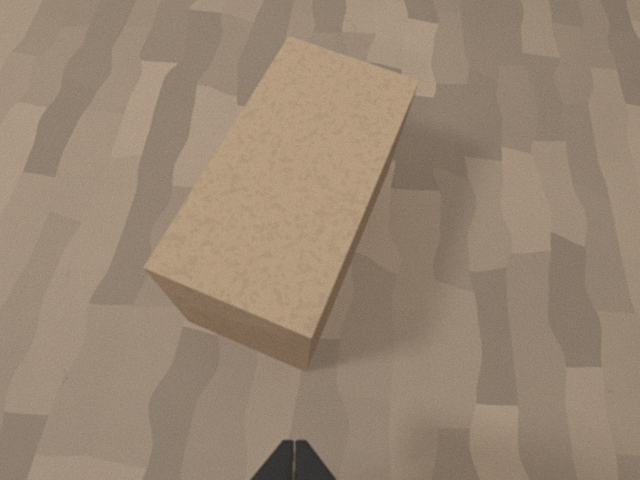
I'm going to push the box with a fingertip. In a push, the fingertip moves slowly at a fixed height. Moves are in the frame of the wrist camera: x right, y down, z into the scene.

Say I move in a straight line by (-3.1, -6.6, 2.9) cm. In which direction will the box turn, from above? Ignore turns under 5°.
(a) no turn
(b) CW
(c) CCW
b
